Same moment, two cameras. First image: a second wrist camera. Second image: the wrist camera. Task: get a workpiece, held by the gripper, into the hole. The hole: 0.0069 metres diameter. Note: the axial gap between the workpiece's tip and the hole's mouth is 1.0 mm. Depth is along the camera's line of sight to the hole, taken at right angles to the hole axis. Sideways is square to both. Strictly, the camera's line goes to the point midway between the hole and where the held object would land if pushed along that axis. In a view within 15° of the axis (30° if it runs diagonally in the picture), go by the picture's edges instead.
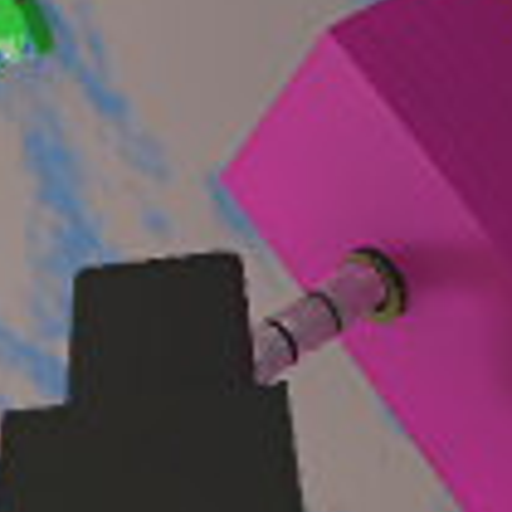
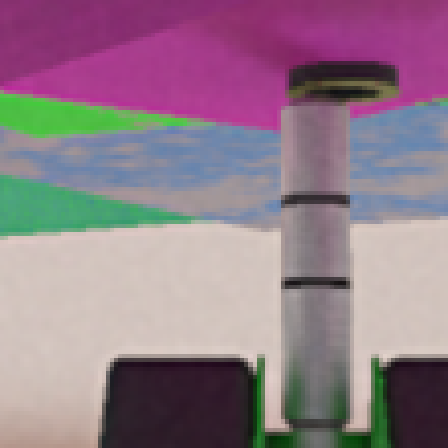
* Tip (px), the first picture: (371, 280)
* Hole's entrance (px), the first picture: (368, 289)
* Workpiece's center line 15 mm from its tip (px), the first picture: (288, 336)
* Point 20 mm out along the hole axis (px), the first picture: (257, 364)
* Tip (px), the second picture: (315, 100)
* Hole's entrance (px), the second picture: (343, 92)
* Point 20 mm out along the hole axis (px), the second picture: (344, 308)
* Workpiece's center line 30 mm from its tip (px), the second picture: (316, 430)
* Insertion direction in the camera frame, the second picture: [0.01, -0.99, 0.12]
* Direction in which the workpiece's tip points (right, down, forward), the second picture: [0.01, -0.99, 0.12]
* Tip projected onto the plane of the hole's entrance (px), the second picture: (315, 89)
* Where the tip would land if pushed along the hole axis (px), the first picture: (376, 276)

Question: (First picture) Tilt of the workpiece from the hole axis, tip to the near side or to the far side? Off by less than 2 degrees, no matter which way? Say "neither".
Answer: neither

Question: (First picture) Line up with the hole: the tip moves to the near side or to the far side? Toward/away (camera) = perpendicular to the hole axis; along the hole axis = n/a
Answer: Far side

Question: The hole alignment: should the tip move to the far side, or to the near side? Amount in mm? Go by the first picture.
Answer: Far side, 3 mm

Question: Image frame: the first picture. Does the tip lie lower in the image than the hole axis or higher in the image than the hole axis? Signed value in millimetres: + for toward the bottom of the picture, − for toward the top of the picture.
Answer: -1

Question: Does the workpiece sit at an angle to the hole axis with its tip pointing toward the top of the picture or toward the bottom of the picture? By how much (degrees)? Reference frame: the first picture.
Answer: 0 degrees
